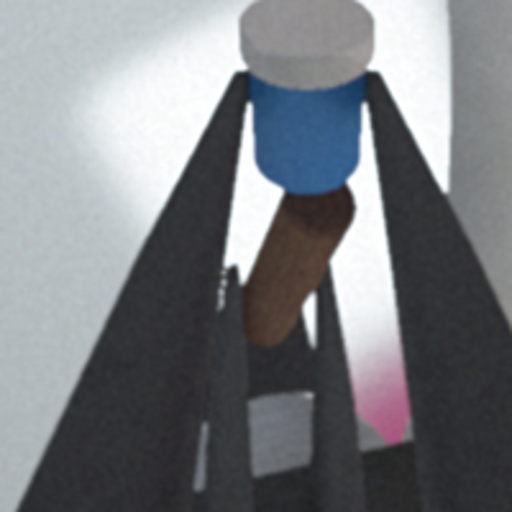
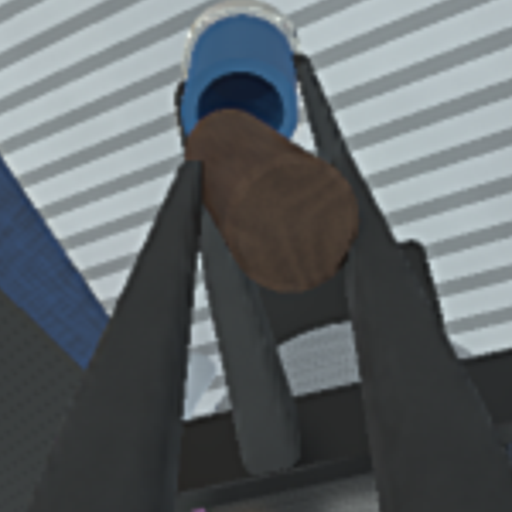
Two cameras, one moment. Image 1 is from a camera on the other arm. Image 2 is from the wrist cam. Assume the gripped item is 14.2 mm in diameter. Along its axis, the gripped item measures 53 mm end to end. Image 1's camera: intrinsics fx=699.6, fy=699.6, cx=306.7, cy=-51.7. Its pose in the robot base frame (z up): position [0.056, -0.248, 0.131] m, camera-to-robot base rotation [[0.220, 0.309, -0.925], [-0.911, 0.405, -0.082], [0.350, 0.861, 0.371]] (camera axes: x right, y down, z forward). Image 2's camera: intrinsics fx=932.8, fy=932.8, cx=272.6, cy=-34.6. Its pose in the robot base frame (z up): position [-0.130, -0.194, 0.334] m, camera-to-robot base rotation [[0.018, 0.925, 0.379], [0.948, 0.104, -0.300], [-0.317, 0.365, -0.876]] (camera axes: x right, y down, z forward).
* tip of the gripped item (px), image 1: (321,198)
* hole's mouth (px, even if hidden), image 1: (307,153)
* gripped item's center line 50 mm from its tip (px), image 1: (266,308)
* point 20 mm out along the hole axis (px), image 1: (307,234)
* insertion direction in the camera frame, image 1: [0.00, -0.90, -0.43]
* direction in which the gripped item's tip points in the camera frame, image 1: [0.24, -0.73, -0.65]
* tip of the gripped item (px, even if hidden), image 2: (227,153)
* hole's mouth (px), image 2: (240,112)
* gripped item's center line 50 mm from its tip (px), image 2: (289,218)
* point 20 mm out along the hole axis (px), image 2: (237,170)
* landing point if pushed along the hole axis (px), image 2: (229,131)
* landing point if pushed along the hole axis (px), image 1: (322,164)
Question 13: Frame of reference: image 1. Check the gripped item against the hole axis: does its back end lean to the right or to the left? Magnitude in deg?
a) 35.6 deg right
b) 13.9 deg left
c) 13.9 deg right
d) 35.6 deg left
b
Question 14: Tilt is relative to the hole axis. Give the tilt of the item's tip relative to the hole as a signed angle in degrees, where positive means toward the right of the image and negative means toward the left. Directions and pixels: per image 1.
+13.9°
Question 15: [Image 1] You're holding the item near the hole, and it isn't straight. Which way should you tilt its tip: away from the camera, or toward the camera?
away
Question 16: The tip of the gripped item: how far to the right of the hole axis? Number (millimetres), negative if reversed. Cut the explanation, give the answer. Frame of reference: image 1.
2.7
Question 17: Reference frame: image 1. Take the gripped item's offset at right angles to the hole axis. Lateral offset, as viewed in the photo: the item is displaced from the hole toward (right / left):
Right
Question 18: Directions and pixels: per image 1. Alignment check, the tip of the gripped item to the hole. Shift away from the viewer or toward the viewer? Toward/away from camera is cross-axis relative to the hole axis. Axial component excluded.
away
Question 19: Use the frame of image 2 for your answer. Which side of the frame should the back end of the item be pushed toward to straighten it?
Left
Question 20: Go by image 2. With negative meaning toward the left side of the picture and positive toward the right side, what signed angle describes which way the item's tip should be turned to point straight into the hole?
+8.2°
